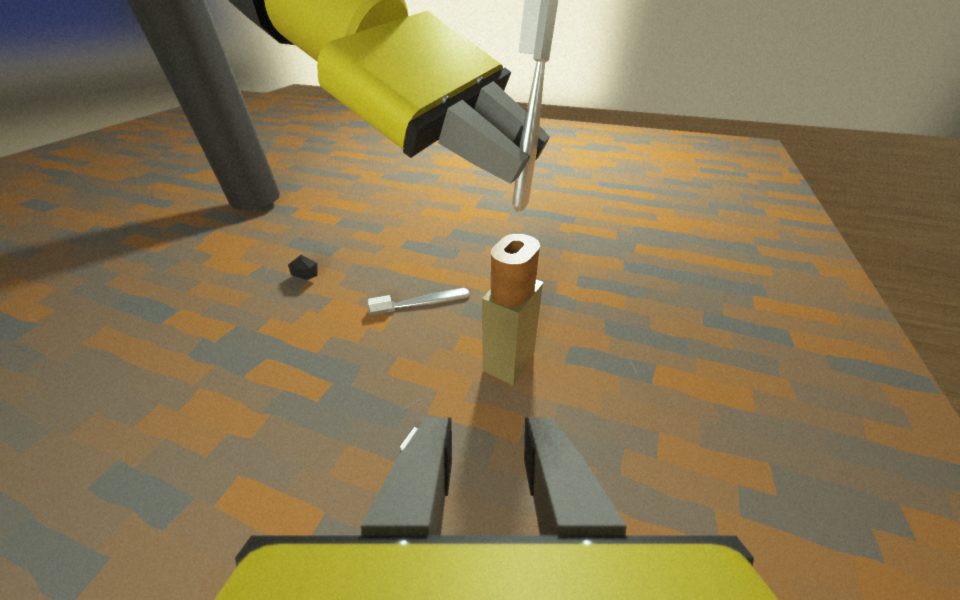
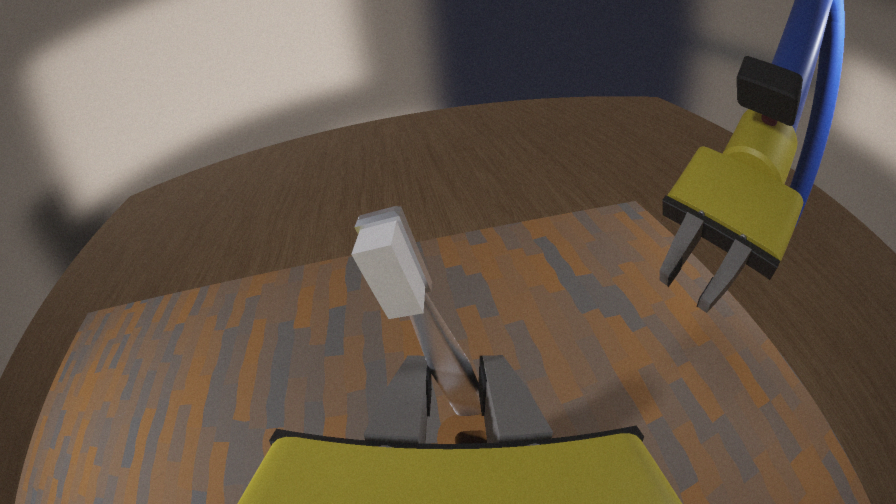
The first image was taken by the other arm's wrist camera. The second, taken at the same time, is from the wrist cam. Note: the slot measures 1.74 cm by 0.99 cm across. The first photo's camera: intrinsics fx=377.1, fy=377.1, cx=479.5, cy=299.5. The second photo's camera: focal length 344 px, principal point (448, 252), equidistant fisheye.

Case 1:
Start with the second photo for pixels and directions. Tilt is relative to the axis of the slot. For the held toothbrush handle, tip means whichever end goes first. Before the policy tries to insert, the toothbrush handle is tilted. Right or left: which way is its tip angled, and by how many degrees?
Right, 10 degrees

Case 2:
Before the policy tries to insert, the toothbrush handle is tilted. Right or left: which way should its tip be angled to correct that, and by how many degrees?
Left, 10 degrees

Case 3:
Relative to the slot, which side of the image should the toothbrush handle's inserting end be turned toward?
Left

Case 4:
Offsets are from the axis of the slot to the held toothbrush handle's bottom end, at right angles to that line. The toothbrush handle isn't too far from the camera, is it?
Yes, it is.

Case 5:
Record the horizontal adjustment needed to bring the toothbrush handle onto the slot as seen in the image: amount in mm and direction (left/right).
2 mm left

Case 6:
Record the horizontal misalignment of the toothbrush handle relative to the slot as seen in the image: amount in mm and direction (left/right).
2 mm right
